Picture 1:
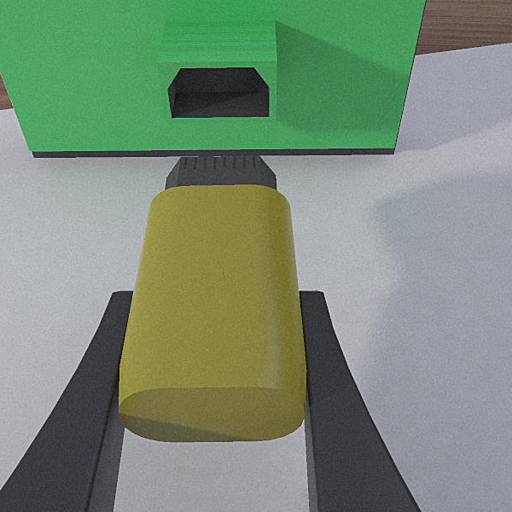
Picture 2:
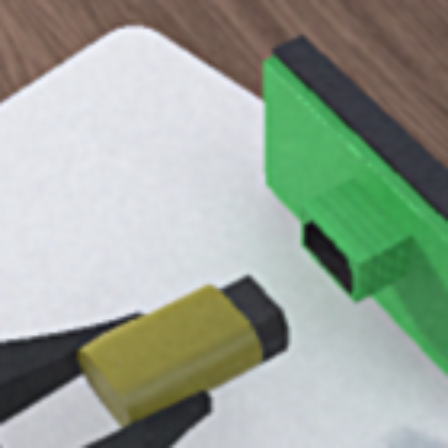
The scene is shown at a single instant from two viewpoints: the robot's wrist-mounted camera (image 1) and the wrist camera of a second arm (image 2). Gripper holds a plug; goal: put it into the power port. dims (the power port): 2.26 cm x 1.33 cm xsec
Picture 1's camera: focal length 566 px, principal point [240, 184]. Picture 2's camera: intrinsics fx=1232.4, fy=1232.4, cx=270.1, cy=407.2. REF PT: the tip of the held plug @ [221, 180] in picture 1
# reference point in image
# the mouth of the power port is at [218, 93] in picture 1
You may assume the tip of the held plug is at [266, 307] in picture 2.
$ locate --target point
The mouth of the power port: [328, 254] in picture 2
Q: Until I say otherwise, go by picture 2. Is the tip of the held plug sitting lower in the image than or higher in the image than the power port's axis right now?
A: lower
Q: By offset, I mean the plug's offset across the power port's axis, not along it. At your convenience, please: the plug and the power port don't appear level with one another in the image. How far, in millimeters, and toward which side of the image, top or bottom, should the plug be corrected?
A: Toward the top, 4.7 mm
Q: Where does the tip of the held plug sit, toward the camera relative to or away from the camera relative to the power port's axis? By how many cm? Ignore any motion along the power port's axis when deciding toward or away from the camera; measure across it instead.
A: away, 0.48 cm
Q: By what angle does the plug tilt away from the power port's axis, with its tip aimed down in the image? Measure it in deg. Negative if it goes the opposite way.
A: 1
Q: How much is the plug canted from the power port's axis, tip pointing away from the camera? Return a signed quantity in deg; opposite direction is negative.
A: 3
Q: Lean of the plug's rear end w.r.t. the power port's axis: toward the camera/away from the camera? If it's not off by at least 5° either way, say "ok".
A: ok
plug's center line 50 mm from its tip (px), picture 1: [211, 416]
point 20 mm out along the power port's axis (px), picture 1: [214, 152]
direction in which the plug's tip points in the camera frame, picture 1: [0.00, -0.65, 0.76]
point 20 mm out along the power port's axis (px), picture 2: [266, 287]
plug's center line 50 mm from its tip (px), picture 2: [104, 391]
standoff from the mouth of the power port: 2.12 cm
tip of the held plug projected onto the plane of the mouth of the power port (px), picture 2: [330, 273]
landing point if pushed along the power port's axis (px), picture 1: [225, 117]
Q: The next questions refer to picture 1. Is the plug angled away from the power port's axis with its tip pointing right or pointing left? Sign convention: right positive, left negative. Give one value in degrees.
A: -1
